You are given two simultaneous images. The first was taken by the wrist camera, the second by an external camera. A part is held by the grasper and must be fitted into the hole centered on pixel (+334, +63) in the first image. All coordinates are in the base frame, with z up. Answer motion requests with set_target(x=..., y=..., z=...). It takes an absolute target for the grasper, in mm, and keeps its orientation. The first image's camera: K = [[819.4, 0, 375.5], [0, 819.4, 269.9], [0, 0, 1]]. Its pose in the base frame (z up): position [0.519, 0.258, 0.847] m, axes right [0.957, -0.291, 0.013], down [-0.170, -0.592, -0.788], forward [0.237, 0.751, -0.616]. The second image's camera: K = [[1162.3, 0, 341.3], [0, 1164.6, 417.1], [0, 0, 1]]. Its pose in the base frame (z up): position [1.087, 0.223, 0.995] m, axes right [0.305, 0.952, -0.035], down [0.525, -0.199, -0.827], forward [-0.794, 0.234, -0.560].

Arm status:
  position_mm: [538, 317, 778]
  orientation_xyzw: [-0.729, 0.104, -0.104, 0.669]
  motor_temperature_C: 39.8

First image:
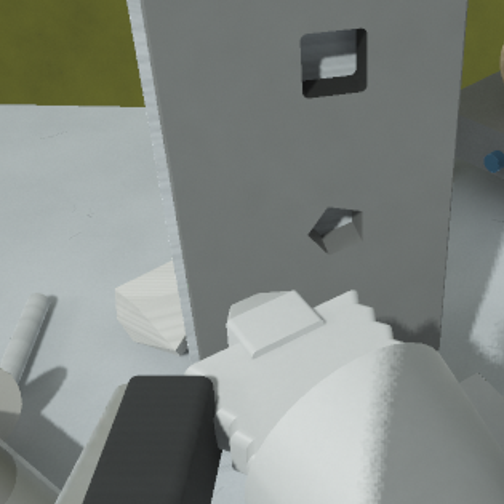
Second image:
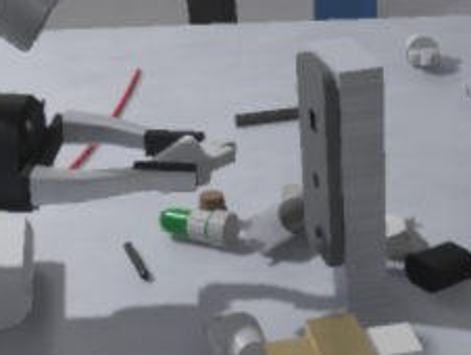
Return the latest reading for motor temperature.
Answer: 39.8 C
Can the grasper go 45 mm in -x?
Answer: set_target(x=493, y=317, z=778)
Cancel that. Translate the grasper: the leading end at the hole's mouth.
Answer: set_target(x=559, y=353, z=793)
